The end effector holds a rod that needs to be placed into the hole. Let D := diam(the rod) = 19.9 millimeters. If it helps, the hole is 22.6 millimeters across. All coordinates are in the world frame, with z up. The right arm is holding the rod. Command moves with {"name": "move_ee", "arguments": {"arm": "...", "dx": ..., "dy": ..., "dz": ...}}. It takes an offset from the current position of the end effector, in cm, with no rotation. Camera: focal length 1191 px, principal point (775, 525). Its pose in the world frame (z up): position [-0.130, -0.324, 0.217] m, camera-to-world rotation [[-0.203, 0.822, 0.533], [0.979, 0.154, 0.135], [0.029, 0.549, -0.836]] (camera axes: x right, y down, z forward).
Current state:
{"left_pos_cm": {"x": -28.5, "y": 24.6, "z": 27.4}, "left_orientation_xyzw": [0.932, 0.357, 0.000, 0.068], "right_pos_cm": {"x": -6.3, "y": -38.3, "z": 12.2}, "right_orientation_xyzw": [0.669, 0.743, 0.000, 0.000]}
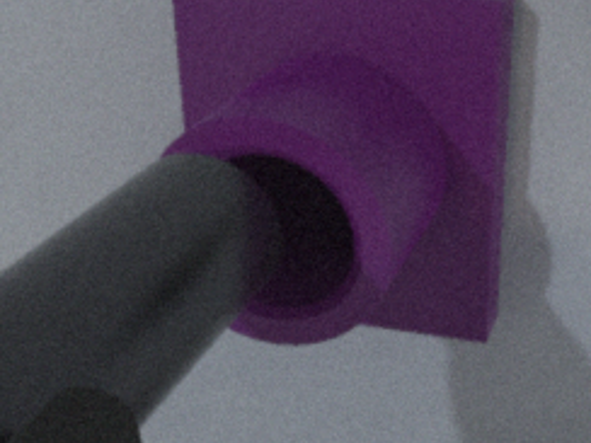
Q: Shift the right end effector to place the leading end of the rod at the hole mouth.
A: {"name": "move_ee", "arguments": {"arm": "right", "dx": 0.3, "dy": 0.6, "dz": -0.6}}
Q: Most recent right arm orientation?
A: [0.669, 0.743, 0.000, 0.000]
